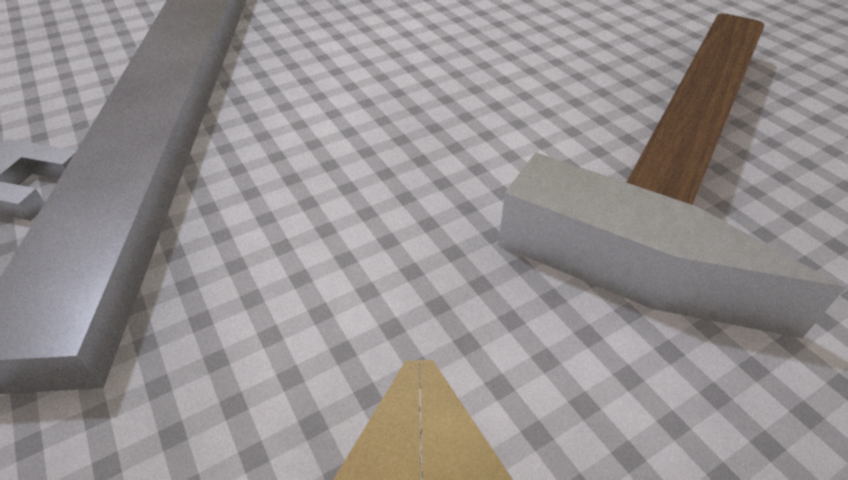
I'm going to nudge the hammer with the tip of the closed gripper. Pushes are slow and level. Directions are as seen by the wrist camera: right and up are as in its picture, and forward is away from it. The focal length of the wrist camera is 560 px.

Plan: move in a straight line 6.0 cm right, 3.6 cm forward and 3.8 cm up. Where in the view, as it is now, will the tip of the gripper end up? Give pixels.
(625, 222)

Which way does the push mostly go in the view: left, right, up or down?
right

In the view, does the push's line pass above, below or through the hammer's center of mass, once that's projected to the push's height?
Through it

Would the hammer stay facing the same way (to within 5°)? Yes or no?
Yes

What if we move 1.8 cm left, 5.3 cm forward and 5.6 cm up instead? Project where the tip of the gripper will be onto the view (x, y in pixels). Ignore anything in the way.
(365, 169)
